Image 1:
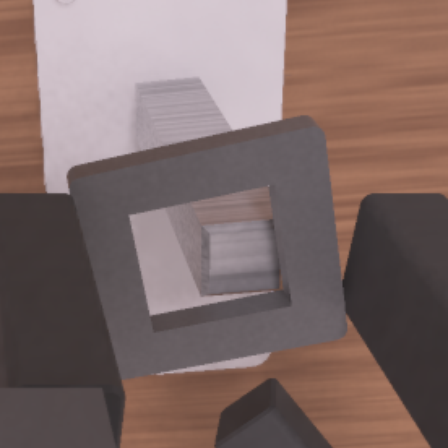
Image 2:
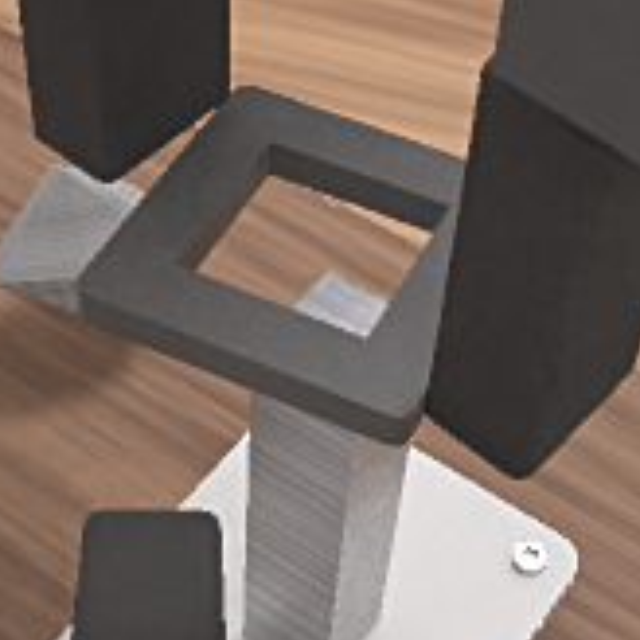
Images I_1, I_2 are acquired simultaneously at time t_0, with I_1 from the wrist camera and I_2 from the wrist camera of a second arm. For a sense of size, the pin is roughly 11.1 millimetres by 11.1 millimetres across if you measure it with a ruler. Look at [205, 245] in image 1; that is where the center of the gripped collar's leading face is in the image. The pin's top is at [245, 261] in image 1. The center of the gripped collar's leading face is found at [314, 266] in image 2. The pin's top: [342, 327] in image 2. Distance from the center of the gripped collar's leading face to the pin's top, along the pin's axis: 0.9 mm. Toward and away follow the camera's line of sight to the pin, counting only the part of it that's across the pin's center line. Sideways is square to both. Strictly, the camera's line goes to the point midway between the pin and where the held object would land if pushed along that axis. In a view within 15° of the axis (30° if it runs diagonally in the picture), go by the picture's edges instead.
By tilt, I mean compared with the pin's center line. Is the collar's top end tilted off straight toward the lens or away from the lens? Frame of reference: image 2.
Away from the lens, 2 degrees.
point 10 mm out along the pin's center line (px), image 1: [266, 304]
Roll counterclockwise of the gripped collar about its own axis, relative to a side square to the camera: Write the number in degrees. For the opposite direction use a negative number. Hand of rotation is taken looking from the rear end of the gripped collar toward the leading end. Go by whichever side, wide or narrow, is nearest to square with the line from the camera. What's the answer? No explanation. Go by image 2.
-24
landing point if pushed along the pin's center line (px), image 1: [203, 242]
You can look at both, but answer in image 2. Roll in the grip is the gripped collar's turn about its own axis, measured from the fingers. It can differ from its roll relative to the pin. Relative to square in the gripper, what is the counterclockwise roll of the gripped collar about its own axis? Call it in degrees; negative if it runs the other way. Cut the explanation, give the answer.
15
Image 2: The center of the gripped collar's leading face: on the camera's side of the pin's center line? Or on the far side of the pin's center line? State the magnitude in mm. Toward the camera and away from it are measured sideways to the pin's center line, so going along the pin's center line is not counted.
far side, 5.8 mm
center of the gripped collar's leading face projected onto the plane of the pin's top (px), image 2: [313, 274]
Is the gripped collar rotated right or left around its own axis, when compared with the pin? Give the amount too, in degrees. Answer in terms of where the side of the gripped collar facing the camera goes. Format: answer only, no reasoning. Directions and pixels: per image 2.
right, 9°
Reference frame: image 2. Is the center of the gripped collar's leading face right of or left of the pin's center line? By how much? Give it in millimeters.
left, 2.8 mm
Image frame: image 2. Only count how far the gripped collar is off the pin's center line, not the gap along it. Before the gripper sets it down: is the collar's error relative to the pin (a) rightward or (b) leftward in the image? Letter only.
b
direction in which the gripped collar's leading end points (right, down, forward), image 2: [0.02, 0.60, 0.80]
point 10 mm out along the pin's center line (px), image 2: [349, 247]
